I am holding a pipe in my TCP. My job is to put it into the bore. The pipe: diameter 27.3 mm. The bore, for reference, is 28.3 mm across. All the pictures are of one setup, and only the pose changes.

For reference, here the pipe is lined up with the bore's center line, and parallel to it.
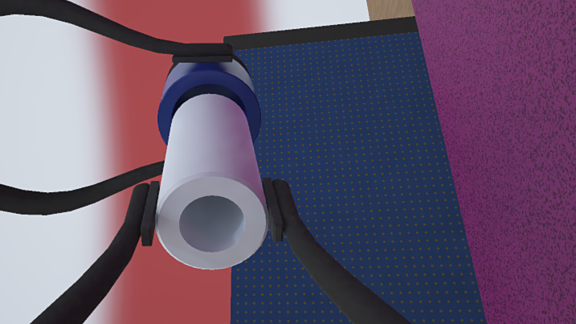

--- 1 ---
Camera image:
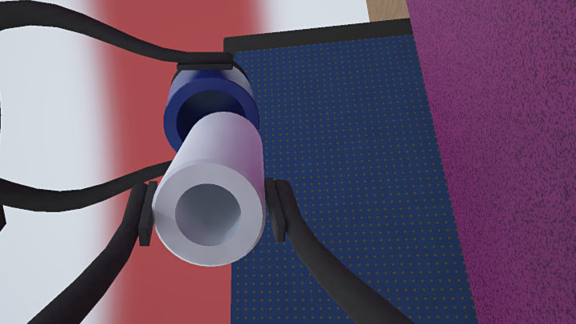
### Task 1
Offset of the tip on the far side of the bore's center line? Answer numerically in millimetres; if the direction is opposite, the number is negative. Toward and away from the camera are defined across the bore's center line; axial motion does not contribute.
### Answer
0.8
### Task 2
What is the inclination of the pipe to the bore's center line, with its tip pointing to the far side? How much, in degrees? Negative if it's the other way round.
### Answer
9
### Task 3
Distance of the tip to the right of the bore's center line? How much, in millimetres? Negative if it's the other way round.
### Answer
4.1
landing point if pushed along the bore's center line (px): (221, 125)
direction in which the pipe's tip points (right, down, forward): [0.07, -0.21, 0.98]

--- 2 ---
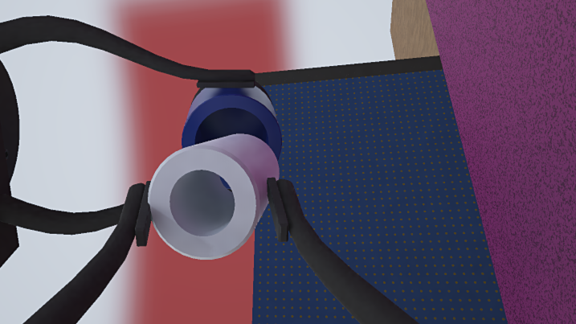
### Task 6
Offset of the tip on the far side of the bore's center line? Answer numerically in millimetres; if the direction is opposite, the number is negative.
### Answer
5.4
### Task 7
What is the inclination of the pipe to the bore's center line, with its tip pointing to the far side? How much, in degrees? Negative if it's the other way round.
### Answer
16
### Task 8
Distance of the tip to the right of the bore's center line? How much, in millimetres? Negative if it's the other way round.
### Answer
3.1
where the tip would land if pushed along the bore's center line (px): (240, 156)
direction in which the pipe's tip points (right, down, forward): [0.19, -0.03, 0.98]
